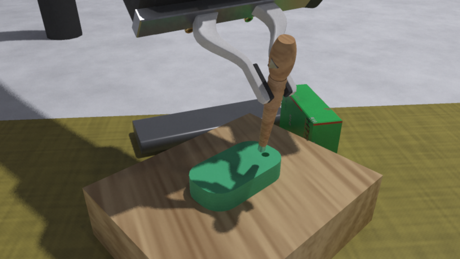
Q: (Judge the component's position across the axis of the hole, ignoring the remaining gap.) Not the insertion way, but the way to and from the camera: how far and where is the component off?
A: 10 mm too close to the camera
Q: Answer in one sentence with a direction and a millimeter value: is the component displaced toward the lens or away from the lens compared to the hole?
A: It is displaced 10 mm toward the lens.
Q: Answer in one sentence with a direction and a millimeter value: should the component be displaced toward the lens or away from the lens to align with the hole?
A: It should be displaced 10 mm away from the lens.
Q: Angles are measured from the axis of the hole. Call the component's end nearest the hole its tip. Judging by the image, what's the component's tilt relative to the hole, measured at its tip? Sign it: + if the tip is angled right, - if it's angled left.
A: -6.6°
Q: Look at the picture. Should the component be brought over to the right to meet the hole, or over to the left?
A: right
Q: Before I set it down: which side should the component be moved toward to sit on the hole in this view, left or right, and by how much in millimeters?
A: Right, 2 millimeters
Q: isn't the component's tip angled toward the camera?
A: no
